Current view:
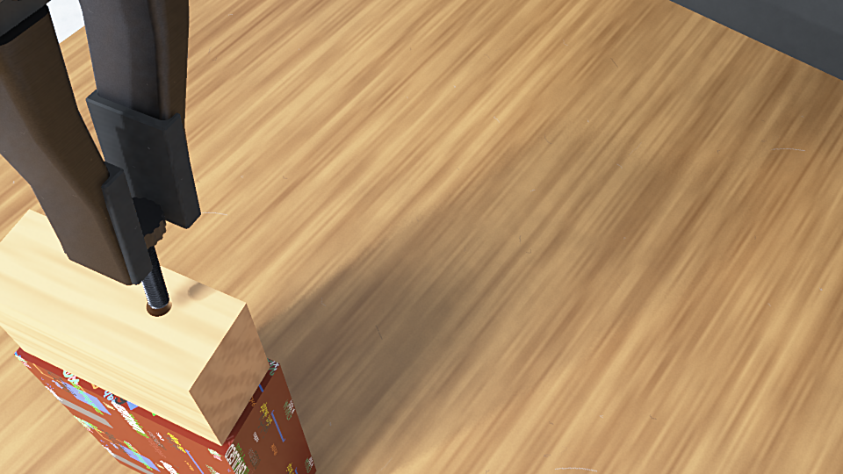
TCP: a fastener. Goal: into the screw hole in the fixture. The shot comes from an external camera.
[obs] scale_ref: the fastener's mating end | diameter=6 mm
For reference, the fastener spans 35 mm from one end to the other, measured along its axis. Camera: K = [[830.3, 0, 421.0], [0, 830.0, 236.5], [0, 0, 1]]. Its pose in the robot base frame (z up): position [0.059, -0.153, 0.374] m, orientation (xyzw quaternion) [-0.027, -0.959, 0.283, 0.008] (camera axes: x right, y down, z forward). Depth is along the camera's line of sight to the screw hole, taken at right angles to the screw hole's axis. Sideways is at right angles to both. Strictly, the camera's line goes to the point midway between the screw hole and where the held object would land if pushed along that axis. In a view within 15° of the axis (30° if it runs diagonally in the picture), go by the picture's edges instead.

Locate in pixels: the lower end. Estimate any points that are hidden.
(159, 300)
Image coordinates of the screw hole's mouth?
(159, 305)
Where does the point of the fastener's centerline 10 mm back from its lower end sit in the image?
(152, 279)
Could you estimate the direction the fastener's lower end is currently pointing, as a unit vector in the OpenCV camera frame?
[-0.06, 0.65, 0.76]
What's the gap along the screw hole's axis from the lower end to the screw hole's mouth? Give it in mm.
6 mm
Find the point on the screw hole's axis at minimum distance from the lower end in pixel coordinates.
(153, 295)
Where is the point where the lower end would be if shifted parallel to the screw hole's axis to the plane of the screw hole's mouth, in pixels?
(164, 310)
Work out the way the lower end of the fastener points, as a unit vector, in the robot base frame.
[0.07, 0.13, -0.99]
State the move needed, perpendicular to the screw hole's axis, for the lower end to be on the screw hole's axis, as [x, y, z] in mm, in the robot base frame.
[1.7, -1.9, 0.0]
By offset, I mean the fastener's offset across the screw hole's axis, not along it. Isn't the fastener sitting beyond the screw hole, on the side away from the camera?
No
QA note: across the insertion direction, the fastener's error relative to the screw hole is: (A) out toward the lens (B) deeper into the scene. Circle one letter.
A
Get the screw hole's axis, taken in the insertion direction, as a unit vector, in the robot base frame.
[0.00, 0.00, -1.00]
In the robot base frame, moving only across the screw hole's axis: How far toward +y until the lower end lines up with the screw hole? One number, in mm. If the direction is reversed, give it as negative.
-2
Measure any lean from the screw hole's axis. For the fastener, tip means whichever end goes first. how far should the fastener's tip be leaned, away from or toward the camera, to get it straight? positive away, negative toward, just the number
+5°
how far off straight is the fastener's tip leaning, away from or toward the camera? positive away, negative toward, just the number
-5°
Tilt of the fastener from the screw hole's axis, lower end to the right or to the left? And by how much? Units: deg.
7° left
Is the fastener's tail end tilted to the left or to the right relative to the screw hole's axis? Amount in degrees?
7° right
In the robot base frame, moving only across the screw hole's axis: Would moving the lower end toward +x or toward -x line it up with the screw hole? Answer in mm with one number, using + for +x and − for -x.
2
